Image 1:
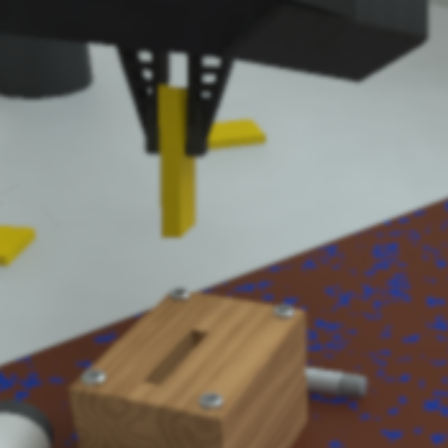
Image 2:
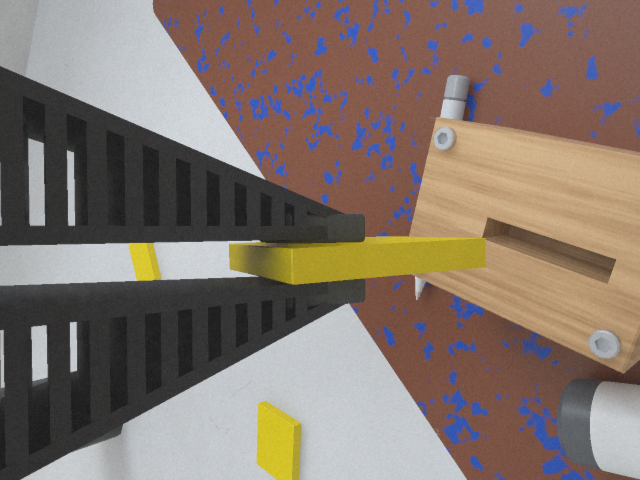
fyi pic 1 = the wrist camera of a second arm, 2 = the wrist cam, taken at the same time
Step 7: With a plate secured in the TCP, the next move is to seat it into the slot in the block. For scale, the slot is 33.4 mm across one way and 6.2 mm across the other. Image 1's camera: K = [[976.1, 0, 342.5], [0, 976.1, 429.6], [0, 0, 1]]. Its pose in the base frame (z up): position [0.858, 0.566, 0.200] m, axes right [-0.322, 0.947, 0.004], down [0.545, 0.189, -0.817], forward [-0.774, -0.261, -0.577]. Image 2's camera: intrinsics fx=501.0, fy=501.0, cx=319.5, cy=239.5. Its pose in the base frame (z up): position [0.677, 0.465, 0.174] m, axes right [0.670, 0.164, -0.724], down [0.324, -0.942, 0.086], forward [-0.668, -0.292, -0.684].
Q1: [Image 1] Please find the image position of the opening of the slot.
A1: (177, 356)
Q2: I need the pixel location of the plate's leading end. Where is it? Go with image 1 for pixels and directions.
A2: (179, 230)
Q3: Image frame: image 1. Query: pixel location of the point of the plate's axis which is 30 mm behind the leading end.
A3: (178, 123)
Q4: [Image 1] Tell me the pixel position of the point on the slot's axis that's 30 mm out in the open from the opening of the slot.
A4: (167, 267)
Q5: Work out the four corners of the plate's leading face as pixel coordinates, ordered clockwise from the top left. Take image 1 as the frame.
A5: (161, 237), (178, 223), (196, 224), (180, 238)
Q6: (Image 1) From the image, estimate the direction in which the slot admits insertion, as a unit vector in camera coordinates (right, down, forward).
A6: [0.00, 0.82, 0.58]
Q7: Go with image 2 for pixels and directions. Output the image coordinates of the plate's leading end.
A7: (429, 249)
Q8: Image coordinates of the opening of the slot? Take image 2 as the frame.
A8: (542, 247)
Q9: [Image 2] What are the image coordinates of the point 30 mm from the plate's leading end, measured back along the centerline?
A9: (304, 257)
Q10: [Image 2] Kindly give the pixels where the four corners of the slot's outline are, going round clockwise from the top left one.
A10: (487, 217), (616, 259), (607, 284), (481, 238)
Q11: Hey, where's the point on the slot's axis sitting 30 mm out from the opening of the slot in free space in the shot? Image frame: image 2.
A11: (484, 261)
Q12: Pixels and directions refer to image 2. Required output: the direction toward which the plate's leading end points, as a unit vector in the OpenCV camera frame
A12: [0.89, -0.04, 0.45]
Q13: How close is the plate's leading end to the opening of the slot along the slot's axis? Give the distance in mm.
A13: 37.7 mm
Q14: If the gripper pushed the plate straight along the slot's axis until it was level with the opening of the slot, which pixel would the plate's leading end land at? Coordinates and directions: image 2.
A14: (510, 235)
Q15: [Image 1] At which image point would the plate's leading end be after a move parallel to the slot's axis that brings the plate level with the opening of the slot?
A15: (190, 342)
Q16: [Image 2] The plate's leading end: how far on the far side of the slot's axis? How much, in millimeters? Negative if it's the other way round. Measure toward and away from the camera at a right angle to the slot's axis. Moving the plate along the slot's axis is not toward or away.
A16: 7.7
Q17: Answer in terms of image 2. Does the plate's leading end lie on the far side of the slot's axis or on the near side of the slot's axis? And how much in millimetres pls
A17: far side, 7.7 mm
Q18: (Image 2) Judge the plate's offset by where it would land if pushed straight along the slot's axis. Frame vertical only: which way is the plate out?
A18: Toward the top
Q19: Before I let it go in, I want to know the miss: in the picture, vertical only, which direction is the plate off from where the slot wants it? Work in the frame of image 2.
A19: Up
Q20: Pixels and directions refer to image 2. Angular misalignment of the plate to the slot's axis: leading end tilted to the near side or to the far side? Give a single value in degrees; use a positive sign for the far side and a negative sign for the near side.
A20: -16
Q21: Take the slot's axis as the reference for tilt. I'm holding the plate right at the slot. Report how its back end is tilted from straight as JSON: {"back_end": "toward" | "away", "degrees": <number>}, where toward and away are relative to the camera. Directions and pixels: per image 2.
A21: {"back_end": "away", "degrees": 16}
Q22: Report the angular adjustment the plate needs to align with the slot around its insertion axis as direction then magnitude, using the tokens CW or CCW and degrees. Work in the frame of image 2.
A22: CW 19
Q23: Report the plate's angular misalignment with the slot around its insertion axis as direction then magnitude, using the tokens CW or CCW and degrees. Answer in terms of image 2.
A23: CCW 19
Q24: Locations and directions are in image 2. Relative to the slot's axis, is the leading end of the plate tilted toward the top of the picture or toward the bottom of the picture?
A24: down
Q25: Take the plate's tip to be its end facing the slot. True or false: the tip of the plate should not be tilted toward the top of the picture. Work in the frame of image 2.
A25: False
